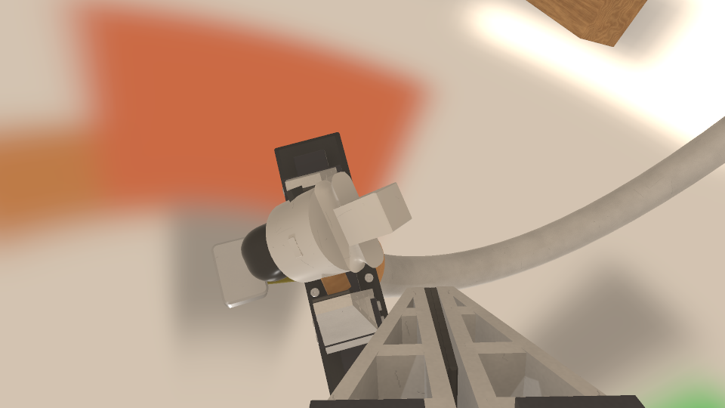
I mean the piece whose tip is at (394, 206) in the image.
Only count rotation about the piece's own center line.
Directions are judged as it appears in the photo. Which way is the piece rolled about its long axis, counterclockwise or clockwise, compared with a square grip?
Counterclockwise
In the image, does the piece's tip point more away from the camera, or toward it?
Toward
